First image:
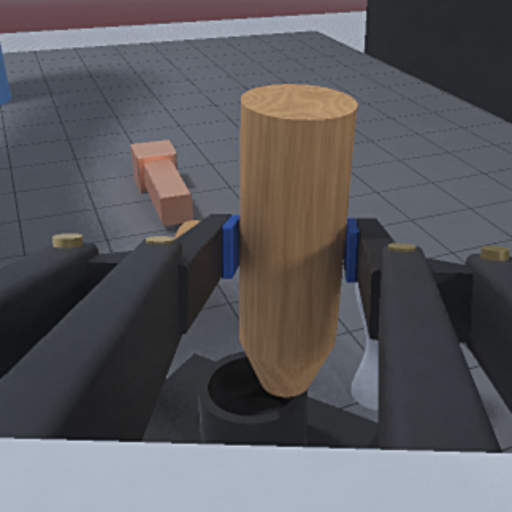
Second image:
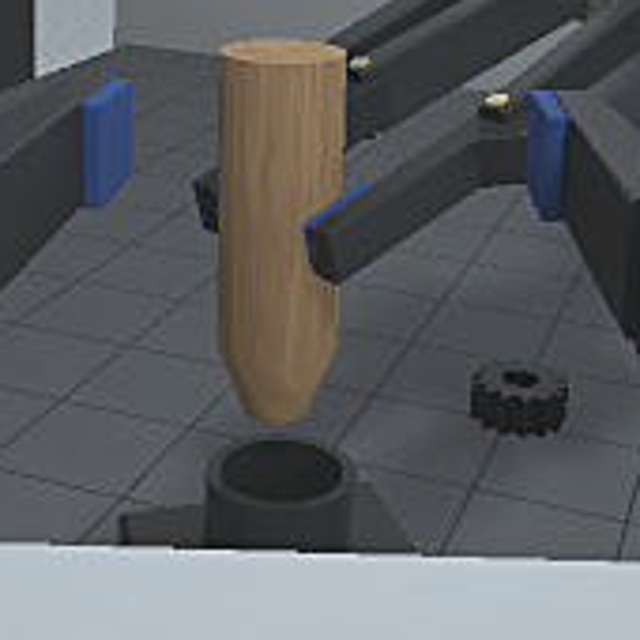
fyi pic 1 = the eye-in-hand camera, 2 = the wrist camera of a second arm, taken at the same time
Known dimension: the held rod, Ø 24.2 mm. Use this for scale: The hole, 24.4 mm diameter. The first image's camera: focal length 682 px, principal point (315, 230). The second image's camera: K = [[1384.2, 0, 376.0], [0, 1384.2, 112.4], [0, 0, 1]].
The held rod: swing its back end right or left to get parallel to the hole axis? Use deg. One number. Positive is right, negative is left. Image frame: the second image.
1
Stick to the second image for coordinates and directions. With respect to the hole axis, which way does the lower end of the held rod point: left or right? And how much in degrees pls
1 degree right
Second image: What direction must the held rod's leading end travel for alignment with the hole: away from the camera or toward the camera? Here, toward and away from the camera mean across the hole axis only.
toward
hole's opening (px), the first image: (253, 384)
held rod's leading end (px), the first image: (285, 379)
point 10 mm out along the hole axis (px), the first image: (252, 355)
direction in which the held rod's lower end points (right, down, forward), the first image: [-0.06, 0.88, 0.47]
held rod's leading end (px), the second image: (275, 409)
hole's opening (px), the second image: (281, 470)
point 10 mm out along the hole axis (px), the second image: (283, 423)
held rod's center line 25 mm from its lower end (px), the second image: (278, 293)
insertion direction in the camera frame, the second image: [-0.06, 0.97, 0.25]
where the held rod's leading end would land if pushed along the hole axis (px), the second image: (274, 442)
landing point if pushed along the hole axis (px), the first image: (285, 402)
